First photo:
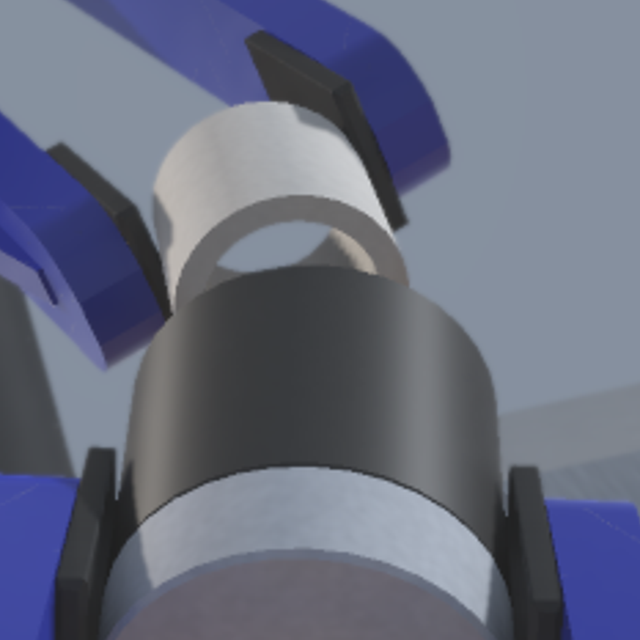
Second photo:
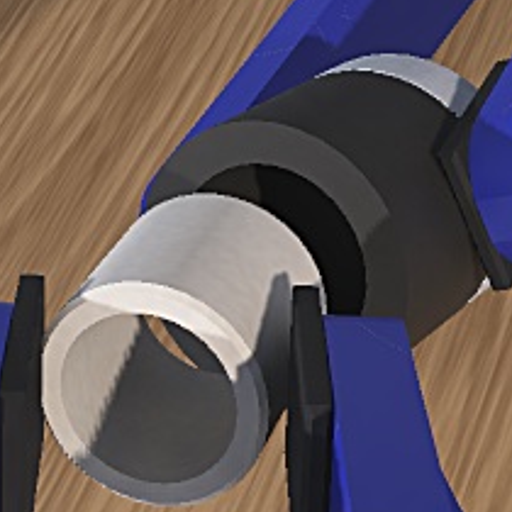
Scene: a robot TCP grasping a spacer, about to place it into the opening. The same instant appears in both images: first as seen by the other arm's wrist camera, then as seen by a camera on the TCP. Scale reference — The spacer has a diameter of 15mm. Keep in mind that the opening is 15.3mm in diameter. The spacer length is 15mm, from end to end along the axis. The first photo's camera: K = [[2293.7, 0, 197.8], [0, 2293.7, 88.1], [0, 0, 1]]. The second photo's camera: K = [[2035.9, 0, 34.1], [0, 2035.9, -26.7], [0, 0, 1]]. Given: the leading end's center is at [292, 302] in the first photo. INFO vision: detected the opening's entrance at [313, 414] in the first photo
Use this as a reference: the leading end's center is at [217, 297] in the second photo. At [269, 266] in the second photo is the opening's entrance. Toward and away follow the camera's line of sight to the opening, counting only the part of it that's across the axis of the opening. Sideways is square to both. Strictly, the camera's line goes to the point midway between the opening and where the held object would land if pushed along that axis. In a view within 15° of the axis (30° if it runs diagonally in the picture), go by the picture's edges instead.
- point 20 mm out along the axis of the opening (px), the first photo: [320, 224]
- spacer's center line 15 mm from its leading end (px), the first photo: [260, 200]
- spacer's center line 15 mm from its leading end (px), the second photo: [148, 397]
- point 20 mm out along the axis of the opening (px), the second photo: [127, 355]
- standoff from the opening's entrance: 10.2 mm
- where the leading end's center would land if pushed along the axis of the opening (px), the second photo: [285, 254]
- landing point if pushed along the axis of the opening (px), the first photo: [287, 404]
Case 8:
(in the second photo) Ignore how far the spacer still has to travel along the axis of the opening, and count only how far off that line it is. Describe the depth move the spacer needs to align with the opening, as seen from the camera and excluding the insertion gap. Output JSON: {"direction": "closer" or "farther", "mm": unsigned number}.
{"direction": "farther", "mm": 1.7}
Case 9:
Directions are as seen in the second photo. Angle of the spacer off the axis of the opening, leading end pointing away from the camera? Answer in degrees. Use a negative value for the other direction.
7
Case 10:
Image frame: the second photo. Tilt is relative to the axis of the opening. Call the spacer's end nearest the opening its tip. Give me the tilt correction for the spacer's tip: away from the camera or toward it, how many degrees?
Toward the camera, 7°
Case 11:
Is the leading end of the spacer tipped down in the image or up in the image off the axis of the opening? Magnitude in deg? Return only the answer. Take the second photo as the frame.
up, 11°
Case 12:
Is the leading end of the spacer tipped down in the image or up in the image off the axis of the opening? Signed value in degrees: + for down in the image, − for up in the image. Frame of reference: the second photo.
-11
